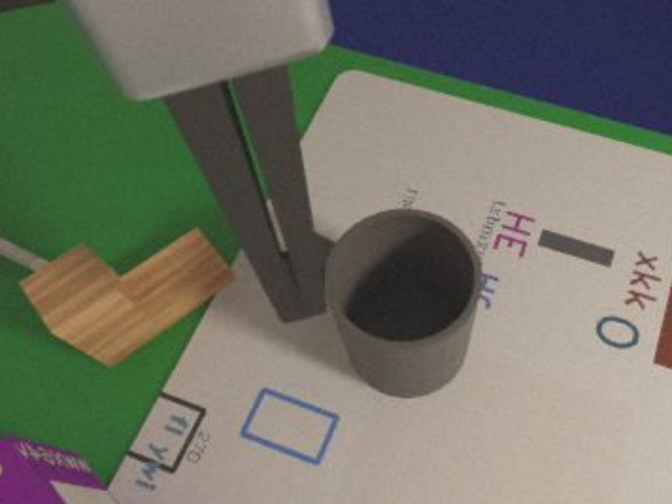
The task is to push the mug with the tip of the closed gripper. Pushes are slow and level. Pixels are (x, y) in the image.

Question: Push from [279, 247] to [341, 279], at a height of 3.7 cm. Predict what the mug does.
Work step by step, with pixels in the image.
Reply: In the image, it goes mostly right.
The center of mass is at [395, 310].
The push's line passes through the center of mass.
Pushing right, through the center of mass, slides it with almost no turn.
Answer: It slides along with almost no turn.
